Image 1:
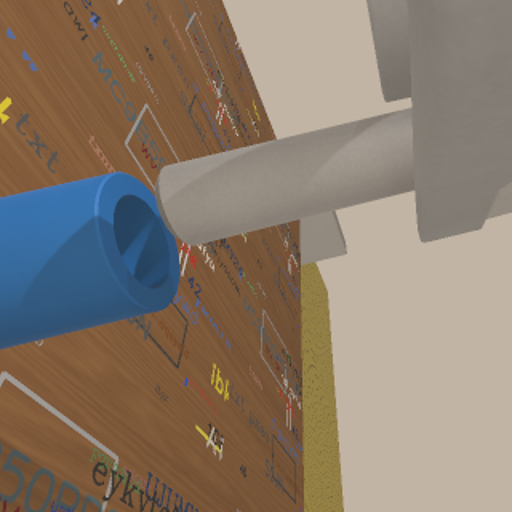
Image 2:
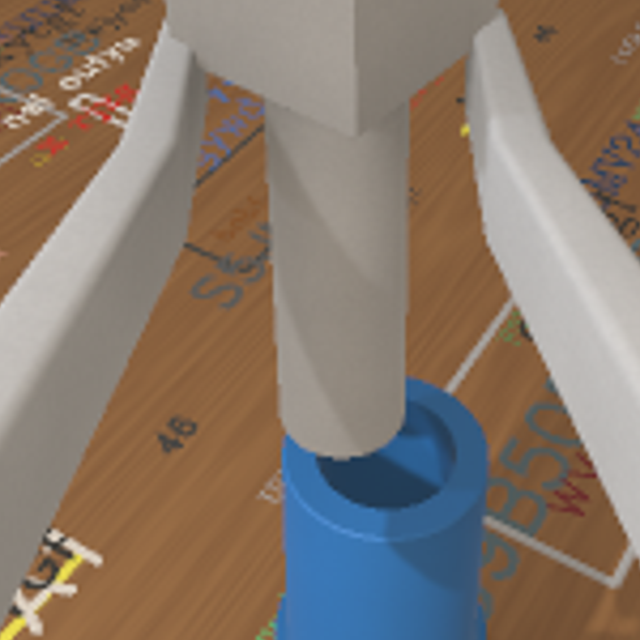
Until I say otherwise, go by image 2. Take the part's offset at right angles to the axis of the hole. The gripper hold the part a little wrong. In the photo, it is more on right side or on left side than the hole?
Left side
